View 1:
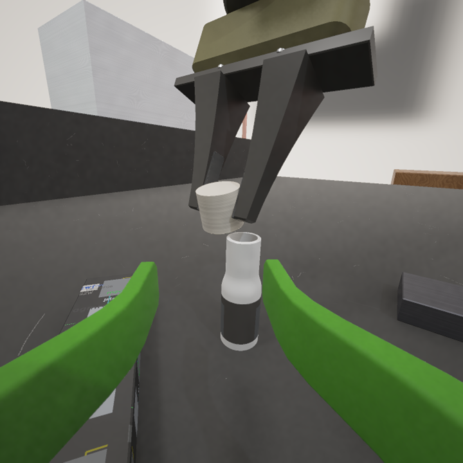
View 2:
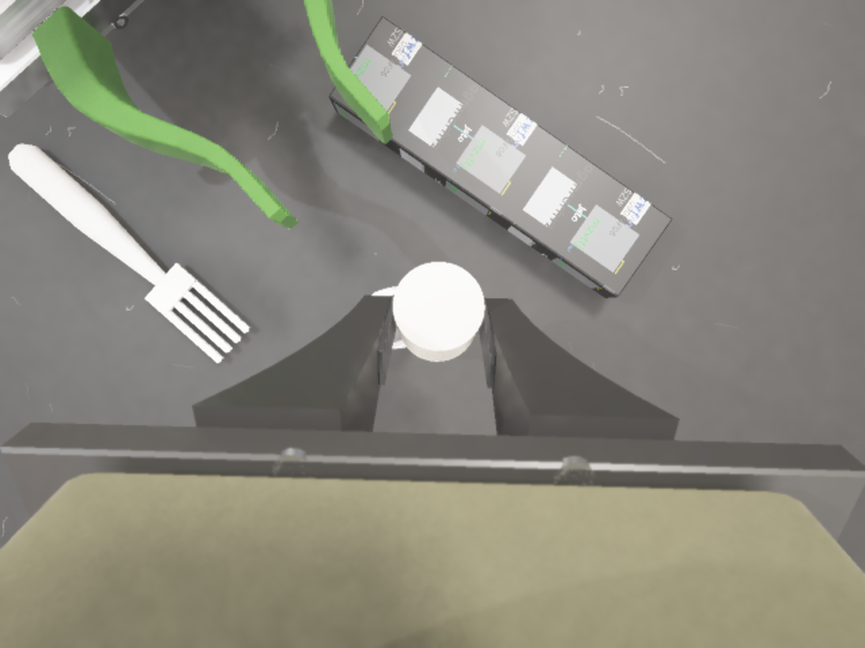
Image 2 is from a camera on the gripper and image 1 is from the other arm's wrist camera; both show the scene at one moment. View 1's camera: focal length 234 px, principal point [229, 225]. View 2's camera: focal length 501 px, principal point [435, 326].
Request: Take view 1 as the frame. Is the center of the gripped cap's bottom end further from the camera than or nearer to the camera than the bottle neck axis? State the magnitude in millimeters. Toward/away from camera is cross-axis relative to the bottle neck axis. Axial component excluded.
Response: Further, 9 mm
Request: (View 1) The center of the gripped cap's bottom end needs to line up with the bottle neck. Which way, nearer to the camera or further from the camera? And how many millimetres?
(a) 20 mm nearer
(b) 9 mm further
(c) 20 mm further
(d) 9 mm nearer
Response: d
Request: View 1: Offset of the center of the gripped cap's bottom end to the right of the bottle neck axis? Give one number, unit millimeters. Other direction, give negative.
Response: -11
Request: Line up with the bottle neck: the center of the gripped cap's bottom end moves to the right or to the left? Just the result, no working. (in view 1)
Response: Right
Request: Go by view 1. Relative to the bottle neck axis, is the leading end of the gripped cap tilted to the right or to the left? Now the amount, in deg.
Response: Right, 8.3°
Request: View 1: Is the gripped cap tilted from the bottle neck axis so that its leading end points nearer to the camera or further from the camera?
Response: Further
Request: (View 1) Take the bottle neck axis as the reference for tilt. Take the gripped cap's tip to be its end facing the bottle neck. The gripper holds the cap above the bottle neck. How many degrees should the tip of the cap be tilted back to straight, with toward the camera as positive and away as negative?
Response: +10.3°
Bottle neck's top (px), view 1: [243, 237]
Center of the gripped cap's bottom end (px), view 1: [223, 224]
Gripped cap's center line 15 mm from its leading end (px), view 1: [219, 197]
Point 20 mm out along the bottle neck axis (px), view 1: [245, 196]
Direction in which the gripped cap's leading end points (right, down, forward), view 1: [0.12, 0.89, 0.45]
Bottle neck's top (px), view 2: [388, 319]
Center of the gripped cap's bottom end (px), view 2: [437, 322]
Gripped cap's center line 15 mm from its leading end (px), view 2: [438, 310]
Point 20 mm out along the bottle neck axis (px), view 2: [381, 320]
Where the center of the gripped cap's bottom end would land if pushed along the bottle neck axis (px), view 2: [437, 322]
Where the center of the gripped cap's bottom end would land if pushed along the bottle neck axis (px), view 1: [223, 230]
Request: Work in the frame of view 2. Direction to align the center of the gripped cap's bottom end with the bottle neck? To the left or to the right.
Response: Left
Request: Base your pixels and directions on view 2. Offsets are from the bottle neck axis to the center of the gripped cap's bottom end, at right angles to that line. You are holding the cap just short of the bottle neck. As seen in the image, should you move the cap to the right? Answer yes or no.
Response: No
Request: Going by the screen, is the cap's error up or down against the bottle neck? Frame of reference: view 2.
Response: The error is down on the screen.
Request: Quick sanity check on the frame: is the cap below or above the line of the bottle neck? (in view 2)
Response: Below
